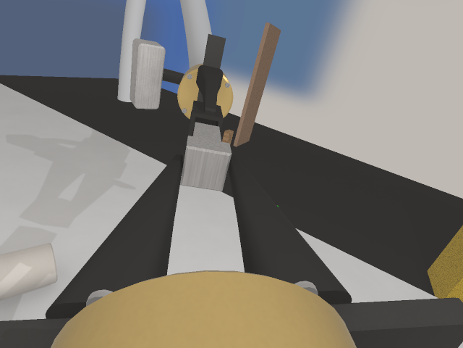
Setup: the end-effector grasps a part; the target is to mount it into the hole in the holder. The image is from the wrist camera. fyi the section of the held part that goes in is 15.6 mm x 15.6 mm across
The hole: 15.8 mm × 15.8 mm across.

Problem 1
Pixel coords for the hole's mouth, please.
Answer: (205, 130)

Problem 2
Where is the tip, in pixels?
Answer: (205, 135)

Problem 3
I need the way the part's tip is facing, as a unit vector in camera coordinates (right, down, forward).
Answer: [-0.08, -0.48, 0.87]

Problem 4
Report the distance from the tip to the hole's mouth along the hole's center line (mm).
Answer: 9

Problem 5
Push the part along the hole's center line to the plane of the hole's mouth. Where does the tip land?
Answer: (205, 131)

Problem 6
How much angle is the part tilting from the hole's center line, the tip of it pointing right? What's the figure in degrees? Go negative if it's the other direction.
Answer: 0

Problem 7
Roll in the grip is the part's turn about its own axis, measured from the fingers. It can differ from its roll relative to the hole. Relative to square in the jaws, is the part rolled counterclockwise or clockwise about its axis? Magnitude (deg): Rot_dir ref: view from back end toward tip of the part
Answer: 11° clockwise

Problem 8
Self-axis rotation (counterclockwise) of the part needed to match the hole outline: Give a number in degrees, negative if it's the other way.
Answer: 0
